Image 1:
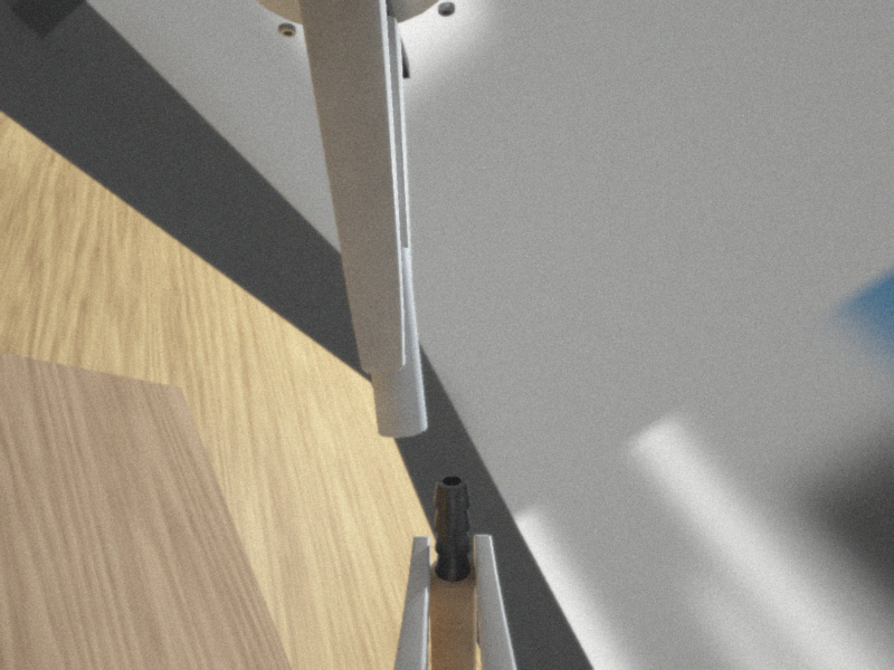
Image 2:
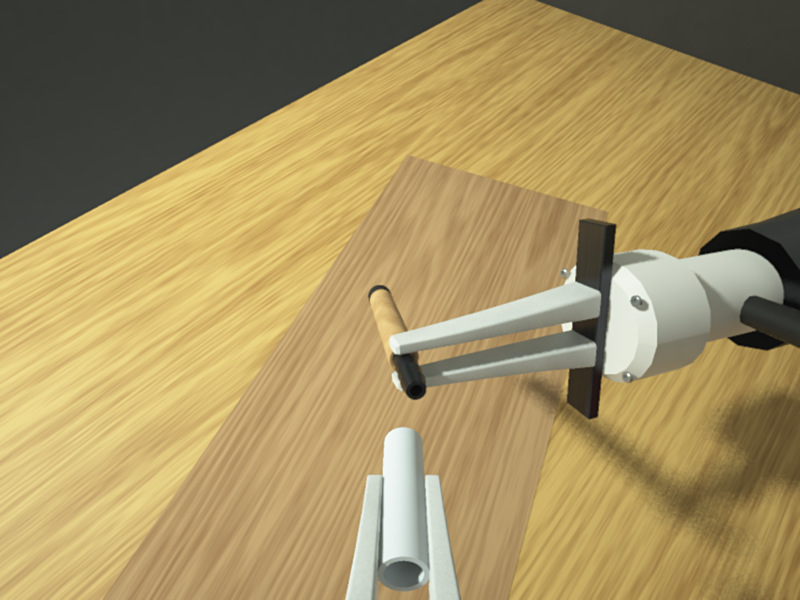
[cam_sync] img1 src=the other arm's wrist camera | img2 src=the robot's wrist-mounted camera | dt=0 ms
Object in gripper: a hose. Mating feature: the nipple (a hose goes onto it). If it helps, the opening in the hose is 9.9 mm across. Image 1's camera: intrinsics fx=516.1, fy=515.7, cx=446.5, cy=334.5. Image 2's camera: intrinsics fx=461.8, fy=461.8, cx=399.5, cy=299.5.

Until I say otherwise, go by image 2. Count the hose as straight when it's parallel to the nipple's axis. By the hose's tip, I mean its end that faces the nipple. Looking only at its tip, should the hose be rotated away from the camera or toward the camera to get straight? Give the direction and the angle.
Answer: Away from the camera, 3°
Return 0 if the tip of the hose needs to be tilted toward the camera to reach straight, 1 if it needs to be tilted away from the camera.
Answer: 1
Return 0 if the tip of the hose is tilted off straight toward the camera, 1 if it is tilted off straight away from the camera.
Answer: 0
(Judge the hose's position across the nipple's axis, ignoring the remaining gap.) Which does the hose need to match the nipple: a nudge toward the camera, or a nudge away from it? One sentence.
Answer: It needs a nudge toward the camera.
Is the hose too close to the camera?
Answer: No.
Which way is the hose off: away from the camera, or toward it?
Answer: away
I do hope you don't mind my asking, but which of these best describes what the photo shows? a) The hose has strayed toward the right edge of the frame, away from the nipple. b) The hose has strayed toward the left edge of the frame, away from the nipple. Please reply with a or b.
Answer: b
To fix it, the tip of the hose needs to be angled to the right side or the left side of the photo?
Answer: It needs to be angled to the left side.
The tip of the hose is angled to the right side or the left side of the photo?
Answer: It is angled to the right side.
